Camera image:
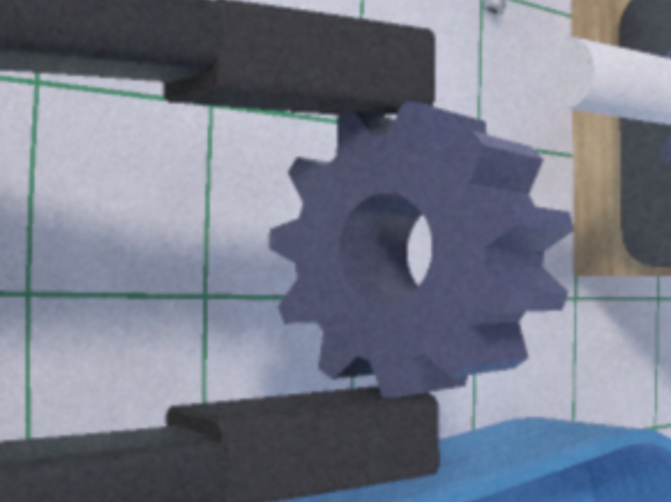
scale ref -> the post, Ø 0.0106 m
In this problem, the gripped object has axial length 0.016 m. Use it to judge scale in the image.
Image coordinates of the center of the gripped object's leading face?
(450, 251)
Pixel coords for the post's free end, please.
(566, 72)
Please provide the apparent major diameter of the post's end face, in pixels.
71 px
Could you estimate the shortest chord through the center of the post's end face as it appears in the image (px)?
54 px
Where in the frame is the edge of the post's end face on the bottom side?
(563, 108)
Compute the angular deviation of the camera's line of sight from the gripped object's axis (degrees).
30°
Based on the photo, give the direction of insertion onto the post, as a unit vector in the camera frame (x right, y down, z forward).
[0.68, 0.00, 0.73]
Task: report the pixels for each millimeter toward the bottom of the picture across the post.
6.8
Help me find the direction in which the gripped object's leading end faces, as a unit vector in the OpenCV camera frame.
[0.45, 0.03, 0.89]
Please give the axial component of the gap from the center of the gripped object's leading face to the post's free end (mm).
23.9 mm
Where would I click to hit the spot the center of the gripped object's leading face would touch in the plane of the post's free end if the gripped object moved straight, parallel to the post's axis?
(568, 251)
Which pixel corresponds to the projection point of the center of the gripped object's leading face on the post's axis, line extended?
(449, 51)
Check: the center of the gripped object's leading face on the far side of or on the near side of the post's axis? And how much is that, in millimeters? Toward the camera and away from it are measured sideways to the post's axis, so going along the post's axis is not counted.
Near side, 3.5 mm
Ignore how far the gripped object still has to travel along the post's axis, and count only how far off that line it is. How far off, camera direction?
3.5 mm too close to the camera.
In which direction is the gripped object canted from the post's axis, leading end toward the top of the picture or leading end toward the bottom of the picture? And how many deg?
Down, 4°
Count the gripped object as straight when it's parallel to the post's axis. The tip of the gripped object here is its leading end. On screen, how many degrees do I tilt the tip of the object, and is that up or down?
4°, up
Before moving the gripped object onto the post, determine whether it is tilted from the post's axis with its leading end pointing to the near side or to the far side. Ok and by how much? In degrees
Far side, 16°
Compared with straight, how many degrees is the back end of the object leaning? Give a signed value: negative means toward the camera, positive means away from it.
-16°
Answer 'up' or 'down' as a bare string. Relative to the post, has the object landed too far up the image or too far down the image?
down
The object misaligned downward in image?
Yes
